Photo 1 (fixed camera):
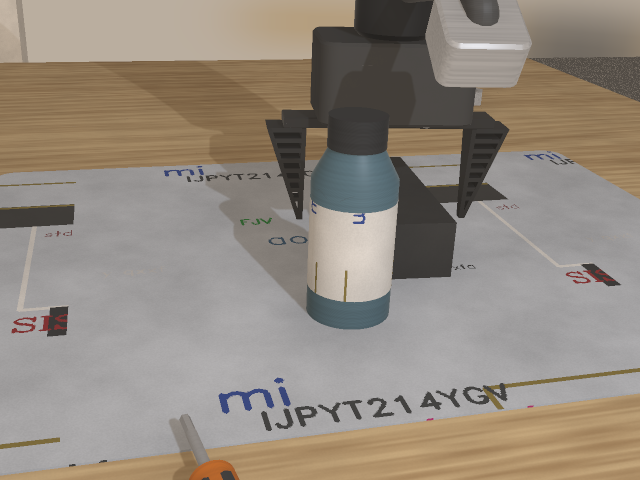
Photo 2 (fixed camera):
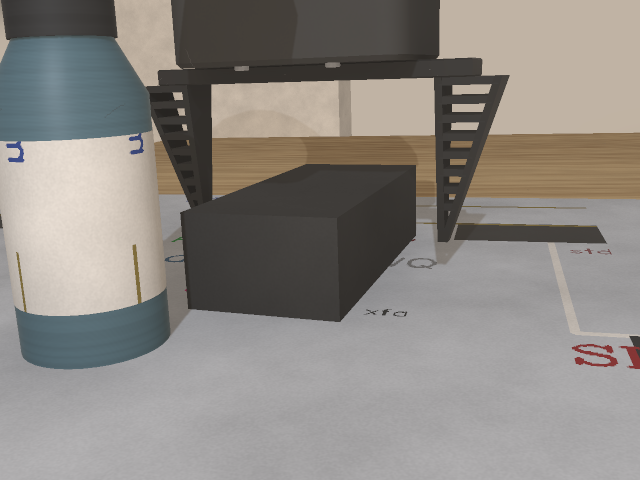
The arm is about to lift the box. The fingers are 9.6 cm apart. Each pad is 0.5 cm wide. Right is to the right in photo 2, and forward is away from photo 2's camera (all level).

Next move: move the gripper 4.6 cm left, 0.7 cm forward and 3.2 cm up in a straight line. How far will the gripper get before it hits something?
About 2.7 cm
